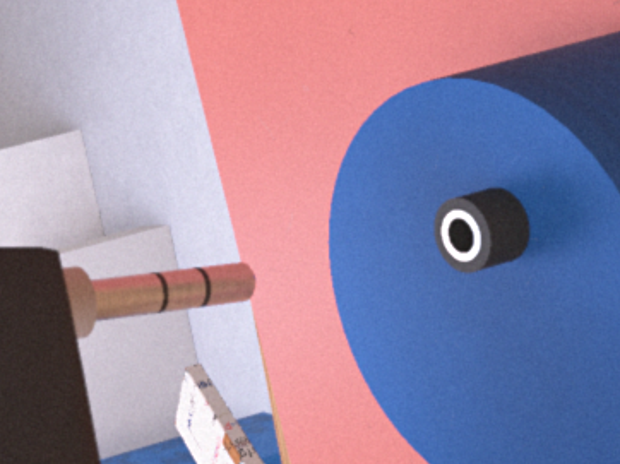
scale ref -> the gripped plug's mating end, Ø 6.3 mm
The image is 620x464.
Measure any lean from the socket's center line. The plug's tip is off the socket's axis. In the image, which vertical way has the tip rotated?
Down
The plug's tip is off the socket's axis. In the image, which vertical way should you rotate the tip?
Up
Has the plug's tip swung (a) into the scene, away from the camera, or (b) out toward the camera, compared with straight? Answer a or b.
a
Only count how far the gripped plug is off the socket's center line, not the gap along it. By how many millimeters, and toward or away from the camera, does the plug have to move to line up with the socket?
4 mm away from the camera.
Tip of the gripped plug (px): (247, 281)
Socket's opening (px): (461, 235)
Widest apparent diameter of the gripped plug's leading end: 28 px
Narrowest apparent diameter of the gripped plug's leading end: 18 px
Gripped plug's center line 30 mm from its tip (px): (79, 302)
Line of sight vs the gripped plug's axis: 53 degrees
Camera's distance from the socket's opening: 17.5 cm
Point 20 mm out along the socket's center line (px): (353, 265)
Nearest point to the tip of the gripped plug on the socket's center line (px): (239, 297)
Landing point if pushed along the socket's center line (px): (474, 218)
